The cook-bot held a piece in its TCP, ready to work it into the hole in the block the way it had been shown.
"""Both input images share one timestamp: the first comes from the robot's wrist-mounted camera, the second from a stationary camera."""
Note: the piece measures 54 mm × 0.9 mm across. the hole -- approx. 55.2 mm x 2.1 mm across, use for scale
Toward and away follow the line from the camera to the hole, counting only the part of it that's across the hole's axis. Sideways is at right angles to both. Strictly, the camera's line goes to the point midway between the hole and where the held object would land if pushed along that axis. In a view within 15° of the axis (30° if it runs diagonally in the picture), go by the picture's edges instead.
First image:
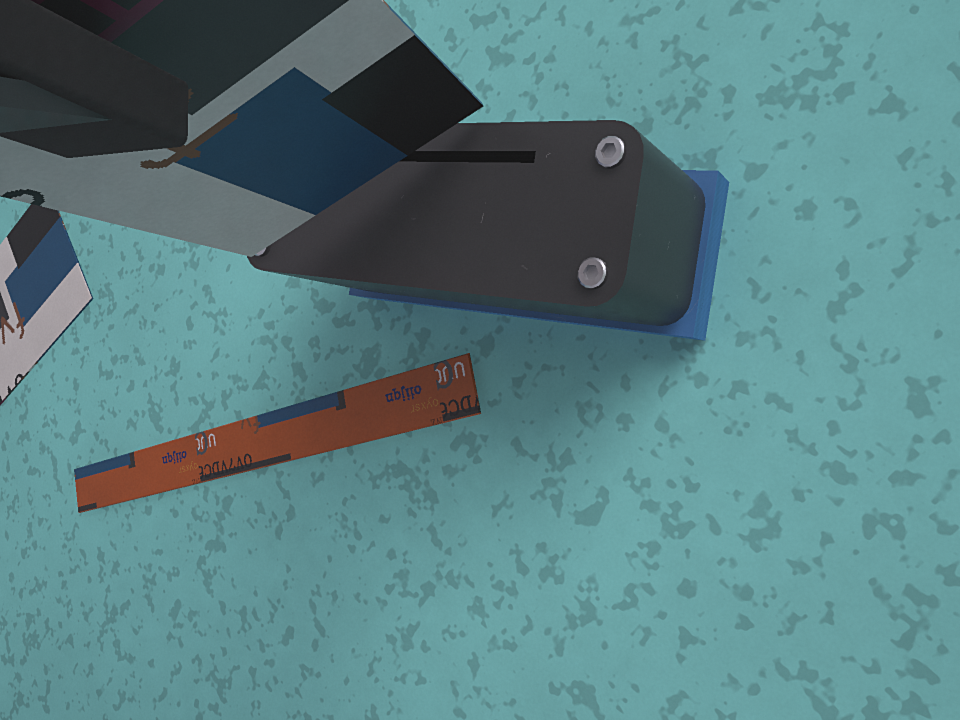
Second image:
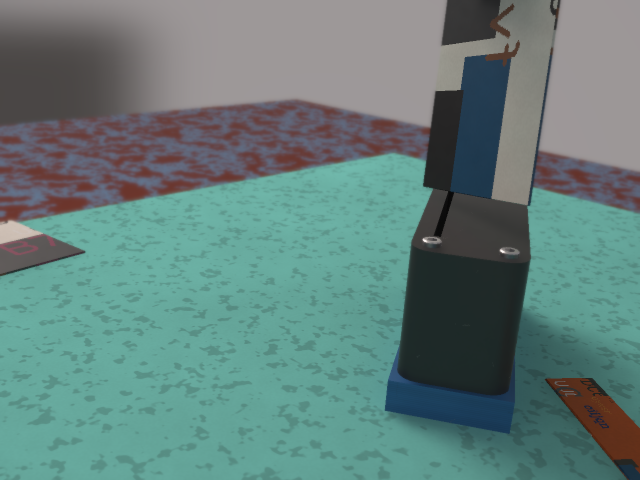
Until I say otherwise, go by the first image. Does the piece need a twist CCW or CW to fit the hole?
It needs a 36° twist CW.
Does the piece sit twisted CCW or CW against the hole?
It sits twisted 36° CCW.
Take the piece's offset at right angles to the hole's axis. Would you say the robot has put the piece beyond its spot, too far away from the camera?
Yes
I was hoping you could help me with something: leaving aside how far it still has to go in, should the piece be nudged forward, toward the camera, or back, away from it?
forward
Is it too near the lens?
No
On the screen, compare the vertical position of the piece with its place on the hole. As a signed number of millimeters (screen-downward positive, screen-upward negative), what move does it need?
-8.0 mm
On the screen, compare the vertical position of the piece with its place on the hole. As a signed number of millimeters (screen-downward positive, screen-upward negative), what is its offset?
+8.0 mm
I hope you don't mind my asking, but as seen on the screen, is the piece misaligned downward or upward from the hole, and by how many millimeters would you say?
Downward, 8.0 mm
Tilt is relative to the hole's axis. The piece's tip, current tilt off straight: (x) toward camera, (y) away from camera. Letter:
y
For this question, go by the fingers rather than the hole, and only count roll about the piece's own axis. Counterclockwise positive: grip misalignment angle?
+28°
